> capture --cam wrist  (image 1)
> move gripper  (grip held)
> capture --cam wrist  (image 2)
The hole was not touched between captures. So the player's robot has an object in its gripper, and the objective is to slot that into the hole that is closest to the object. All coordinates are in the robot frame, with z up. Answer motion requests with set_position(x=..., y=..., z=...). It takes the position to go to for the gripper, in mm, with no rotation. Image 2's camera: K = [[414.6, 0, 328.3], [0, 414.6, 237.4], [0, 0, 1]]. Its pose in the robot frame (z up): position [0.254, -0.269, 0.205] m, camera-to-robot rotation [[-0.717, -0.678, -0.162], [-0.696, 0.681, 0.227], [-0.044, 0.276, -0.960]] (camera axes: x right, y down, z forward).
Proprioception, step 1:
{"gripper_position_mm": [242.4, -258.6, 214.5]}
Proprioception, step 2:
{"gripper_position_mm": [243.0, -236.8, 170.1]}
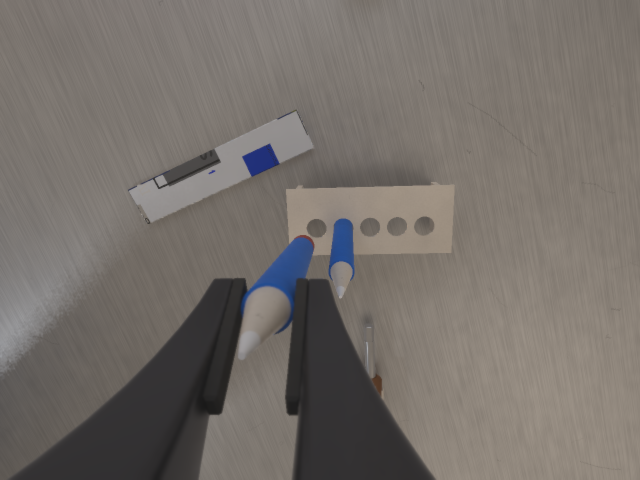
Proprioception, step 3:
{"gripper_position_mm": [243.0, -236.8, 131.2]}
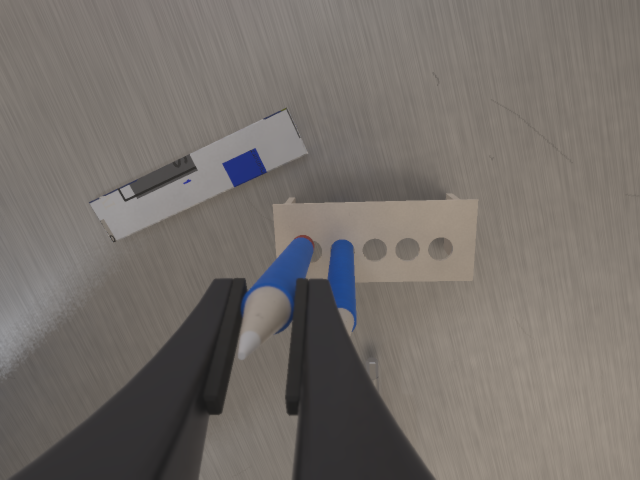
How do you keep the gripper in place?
set_position(x=243.0, y=-236.8, z=131.2)
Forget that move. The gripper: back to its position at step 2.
set_position(x=243.0, y=-236.8, z=170.1)
